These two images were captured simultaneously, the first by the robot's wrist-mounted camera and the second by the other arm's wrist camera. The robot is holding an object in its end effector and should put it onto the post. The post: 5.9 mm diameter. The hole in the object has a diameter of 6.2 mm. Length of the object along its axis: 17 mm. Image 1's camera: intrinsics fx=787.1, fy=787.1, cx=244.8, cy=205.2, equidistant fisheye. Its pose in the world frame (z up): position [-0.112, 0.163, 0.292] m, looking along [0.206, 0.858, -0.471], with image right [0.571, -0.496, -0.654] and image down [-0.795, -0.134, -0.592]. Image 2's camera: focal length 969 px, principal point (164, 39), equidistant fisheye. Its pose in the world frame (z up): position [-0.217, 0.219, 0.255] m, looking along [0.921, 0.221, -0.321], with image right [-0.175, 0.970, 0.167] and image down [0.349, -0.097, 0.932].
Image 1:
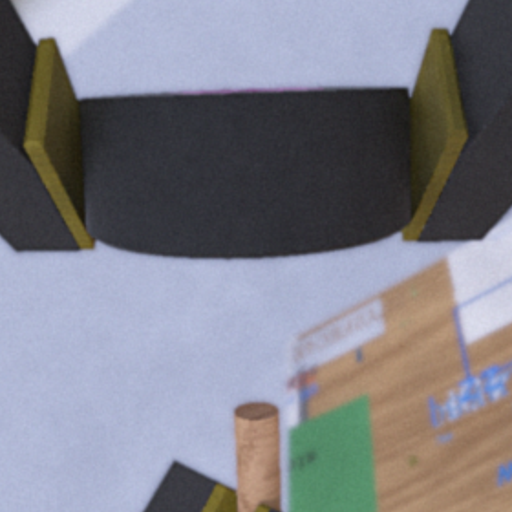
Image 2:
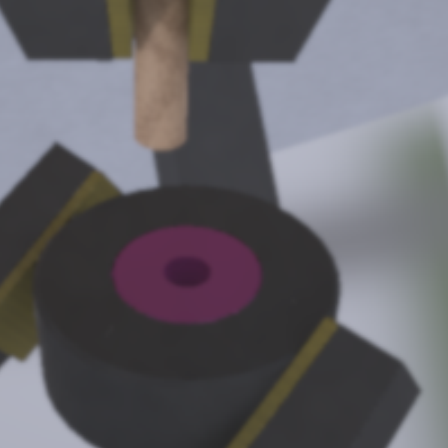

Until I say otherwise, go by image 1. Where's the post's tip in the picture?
(256, 410)
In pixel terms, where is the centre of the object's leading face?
(248, 224)
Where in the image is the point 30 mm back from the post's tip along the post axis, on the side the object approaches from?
(247, 174)
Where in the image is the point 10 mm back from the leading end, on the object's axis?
(246, 144)
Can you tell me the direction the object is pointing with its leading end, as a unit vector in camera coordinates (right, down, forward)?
[0.03, 0.99, 0.16]
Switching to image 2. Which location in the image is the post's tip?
(159, 135)
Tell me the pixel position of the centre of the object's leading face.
(187, 271)
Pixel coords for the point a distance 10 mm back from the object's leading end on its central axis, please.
(186, 326)
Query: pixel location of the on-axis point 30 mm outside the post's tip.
(157, 328)
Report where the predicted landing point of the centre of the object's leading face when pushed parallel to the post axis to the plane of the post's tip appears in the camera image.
(192, 120)
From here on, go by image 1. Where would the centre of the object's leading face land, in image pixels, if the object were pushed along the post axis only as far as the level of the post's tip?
(255, 394)
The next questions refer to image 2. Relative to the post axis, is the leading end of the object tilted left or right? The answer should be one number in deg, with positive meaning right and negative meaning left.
0
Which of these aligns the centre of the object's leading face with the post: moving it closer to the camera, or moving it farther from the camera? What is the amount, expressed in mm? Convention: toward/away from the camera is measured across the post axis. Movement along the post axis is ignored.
3.5 mm closer
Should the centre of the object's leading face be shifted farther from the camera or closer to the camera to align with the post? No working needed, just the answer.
closer
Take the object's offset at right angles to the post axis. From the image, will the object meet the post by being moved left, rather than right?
Yes
